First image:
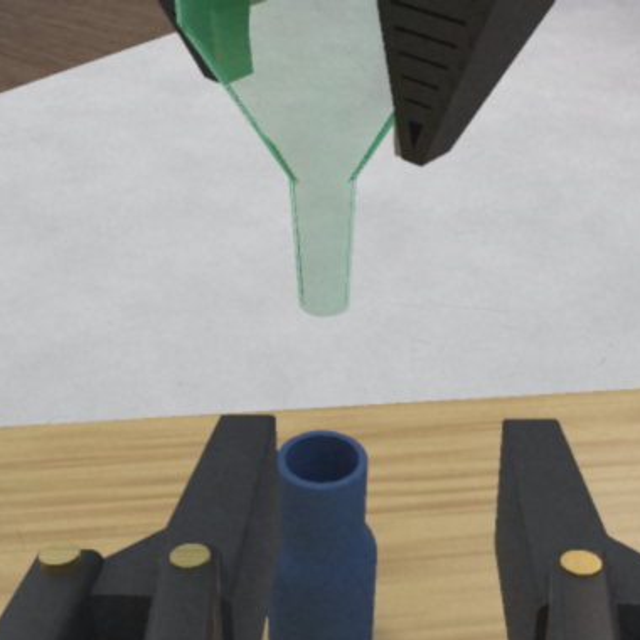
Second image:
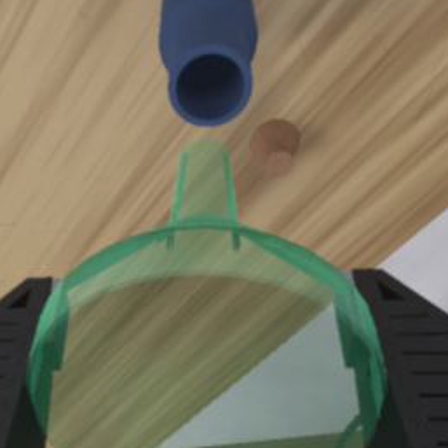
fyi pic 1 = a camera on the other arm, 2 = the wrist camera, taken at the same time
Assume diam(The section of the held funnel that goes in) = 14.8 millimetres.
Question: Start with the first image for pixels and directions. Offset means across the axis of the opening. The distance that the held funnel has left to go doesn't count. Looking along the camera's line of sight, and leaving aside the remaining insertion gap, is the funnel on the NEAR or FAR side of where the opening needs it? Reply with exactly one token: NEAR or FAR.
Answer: FAR
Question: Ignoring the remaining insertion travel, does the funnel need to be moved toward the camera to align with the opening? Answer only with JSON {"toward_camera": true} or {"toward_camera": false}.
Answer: {"toward_camera": true}
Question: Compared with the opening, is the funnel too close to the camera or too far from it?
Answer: Too far
